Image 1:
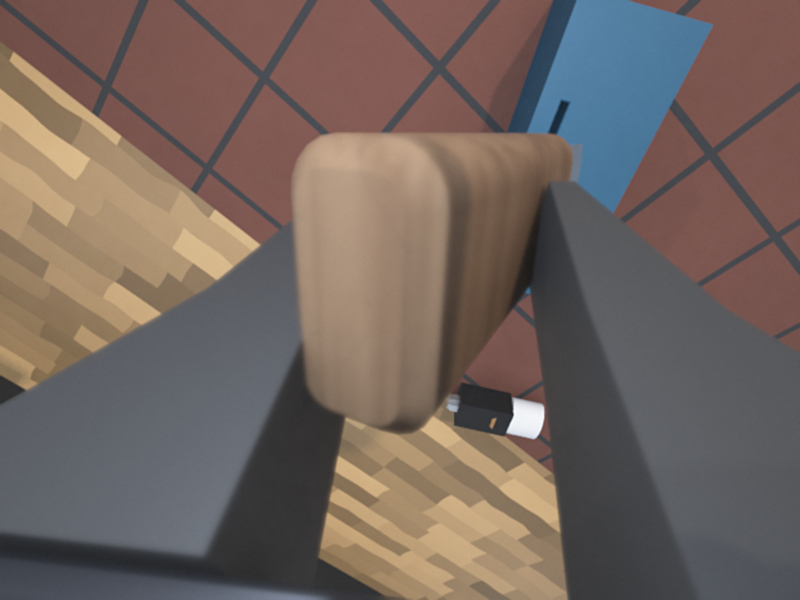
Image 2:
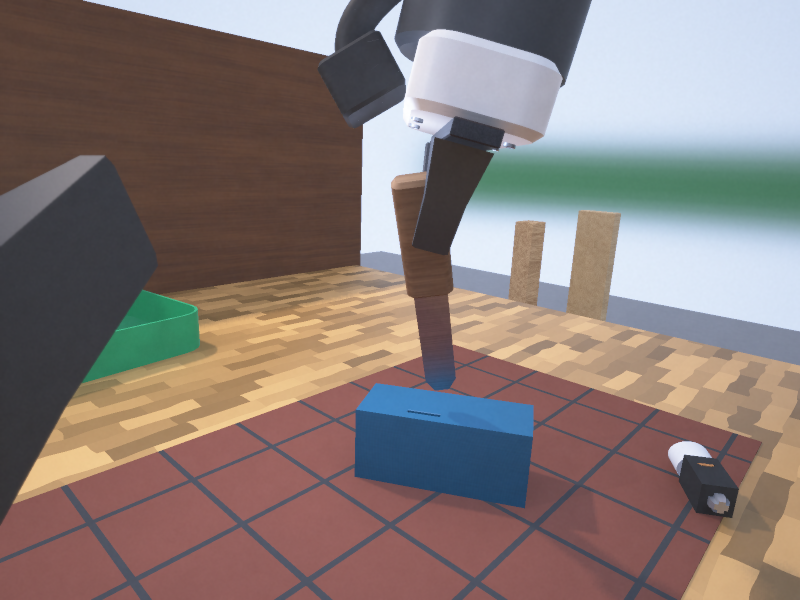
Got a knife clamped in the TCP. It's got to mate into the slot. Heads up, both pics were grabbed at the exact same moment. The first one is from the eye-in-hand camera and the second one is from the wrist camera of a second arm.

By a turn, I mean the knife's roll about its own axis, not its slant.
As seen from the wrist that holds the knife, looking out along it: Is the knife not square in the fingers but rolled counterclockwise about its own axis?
no

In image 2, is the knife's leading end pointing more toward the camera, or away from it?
away
